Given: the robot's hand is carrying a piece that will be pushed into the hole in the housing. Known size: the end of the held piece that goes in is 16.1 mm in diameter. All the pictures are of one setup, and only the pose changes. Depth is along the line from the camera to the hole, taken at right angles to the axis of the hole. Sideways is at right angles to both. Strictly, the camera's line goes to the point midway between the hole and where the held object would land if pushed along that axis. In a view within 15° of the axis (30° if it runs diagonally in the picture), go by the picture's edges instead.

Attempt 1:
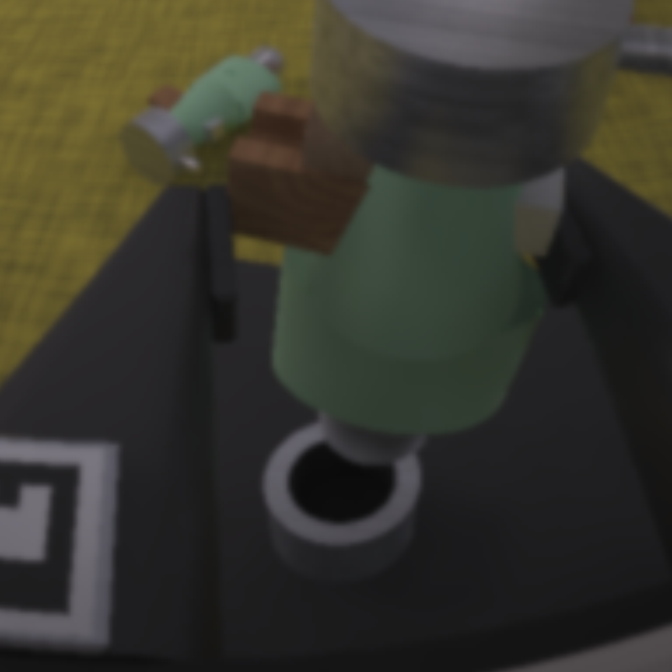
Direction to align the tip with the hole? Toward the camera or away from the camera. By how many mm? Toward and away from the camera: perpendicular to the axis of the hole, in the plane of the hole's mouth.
Away, 2 mm
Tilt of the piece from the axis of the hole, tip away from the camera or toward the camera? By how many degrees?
Away, 3 degrees
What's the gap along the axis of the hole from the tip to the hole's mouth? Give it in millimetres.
20 mm

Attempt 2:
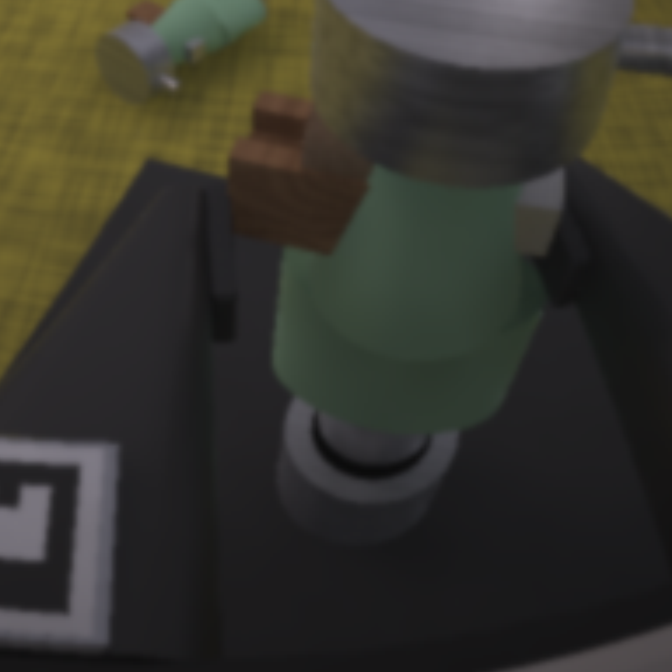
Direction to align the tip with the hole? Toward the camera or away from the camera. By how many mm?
0 mm
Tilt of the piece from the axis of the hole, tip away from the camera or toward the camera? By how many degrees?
0 degrees
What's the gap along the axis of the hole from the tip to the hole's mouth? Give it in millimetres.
0 mm

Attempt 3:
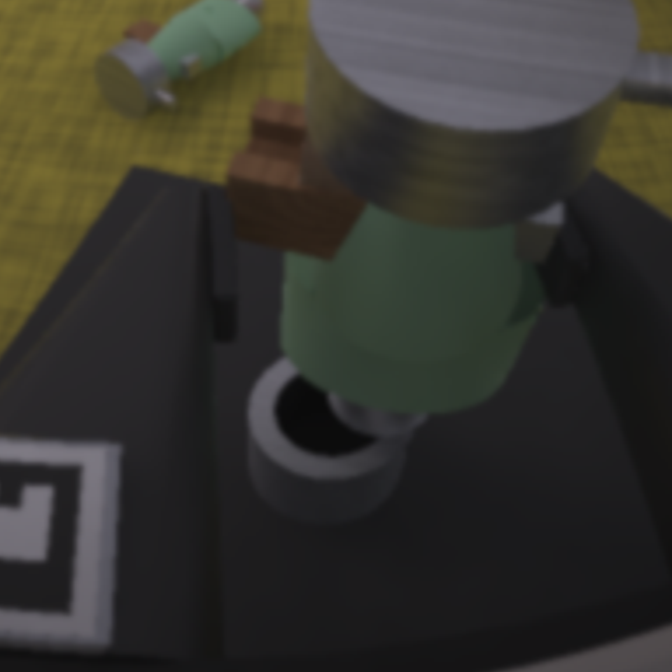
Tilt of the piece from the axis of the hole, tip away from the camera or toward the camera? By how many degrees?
Away, 8 degrees
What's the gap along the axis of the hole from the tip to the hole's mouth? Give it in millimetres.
3 mm

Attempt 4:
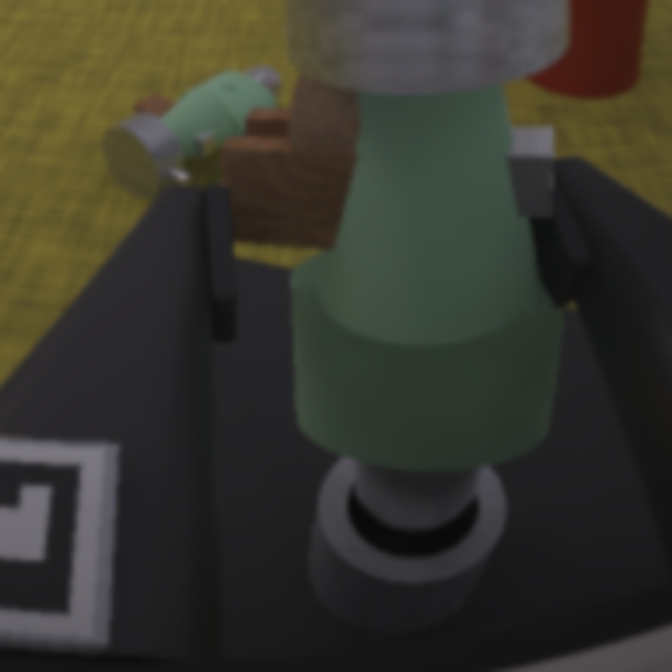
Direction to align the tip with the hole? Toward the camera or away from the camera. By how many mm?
0 mm
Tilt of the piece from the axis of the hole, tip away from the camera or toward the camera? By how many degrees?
Toward, 8 degrees
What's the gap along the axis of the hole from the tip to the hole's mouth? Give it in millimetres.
1 mm

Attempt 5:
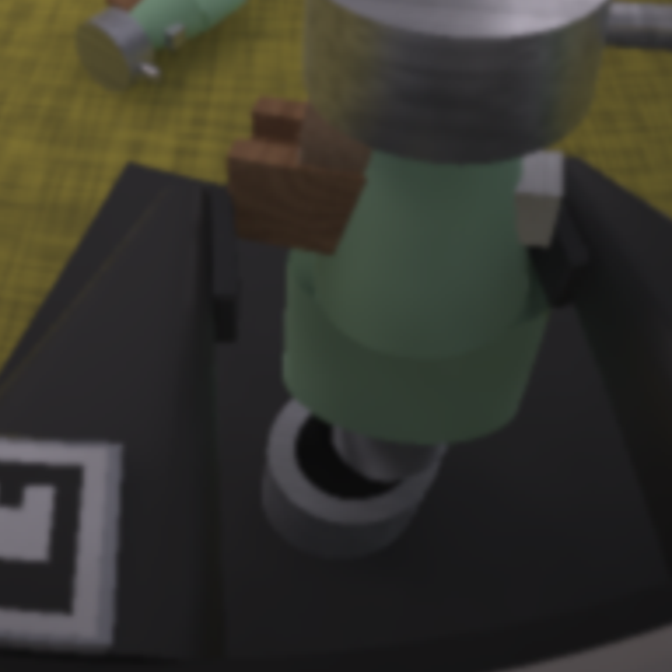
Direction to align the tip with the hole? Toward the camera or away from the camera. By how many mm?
0 mm
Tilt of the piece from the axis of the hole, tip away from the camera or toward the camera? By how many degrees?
Toward, 6 degrees
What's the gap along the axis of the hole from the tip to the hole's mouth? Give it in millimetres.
4 mm

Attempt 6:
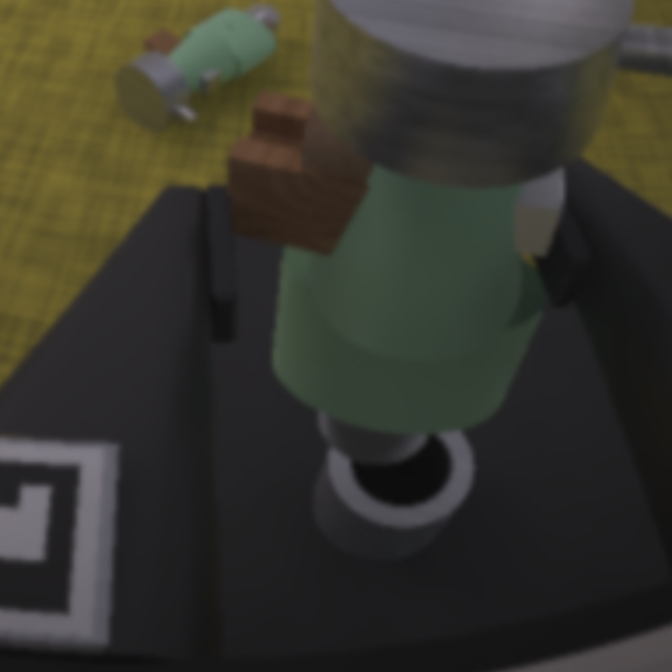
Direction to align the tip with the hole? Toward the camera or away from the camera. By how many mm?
Away, 9 mm
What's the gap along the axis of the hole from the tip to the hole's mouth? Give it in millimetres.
24 mm

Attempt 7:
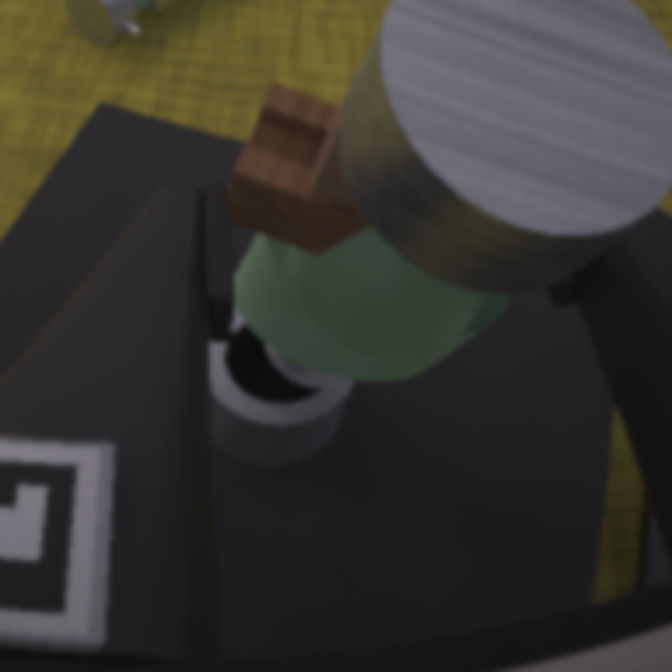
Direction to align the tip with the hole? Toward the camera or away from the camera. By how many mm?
Away, 1 mm
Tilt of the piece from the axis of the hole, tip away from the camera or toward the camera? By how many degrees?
Away, 14 degrees
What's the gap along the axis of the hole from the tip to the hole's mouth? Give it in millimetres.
8 mm

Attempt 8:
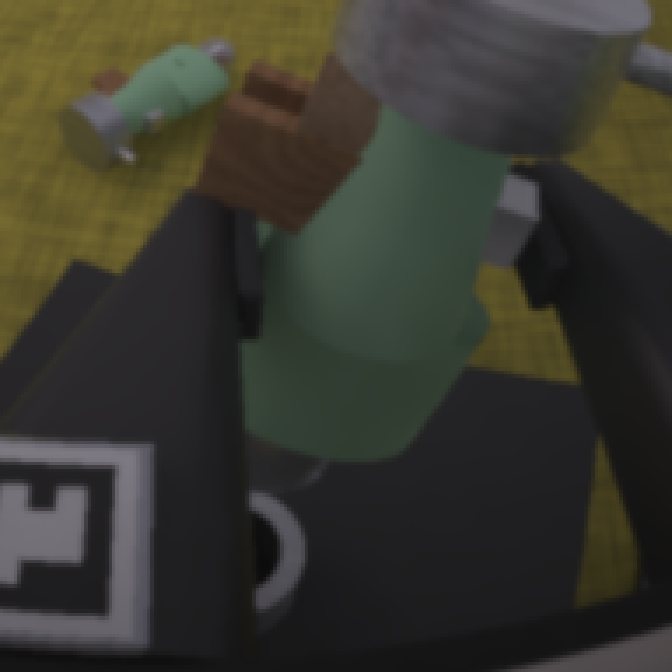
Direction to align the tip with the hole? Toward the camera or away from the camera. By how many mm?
Toward, 3 mm
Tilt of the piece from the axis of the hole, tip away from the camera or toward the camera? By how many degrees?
Toward, 8 degrees
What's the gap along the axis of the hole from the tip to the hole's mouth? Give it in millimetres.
31 mm
